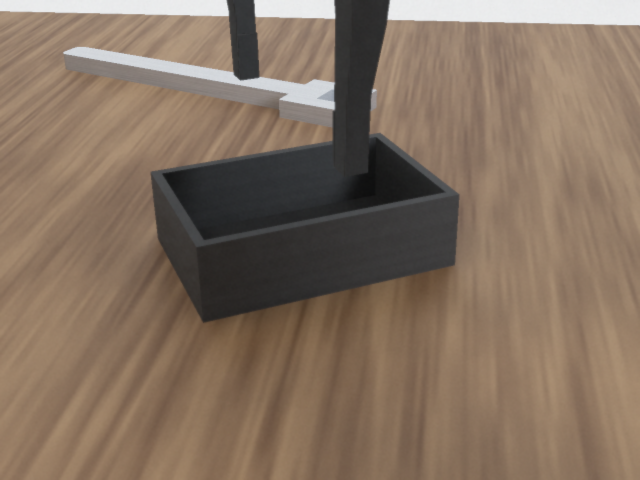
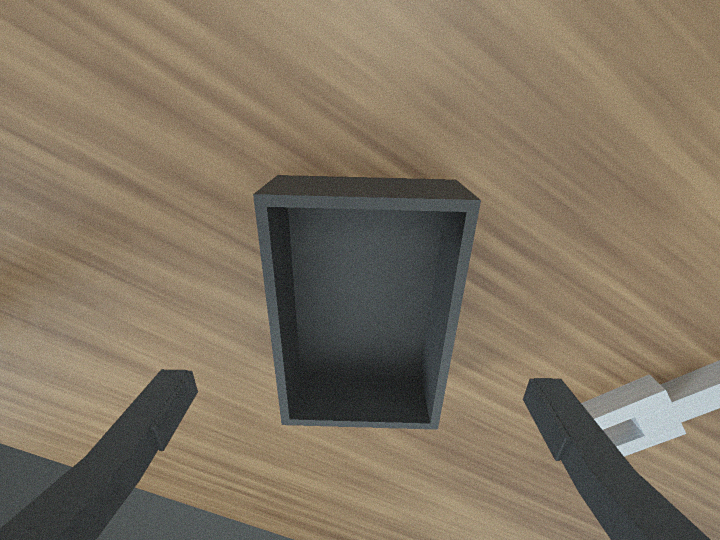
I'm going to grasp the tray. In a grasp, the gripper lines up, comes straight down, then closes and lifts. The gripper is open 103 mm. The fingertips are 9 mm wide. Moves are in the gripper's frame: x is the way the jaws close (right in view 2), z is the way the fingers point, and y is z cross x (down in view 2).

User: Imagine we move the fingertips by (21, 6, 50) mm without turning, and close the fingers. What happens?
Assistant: A finger hits the tray on the way in.

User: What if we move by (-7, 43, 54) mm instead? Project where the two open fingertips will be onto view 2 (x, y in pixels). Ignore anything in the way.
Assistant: (247, 365) and (446, 370)

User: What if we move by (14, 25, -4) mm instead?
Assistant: (248, 445) and (555, 453)
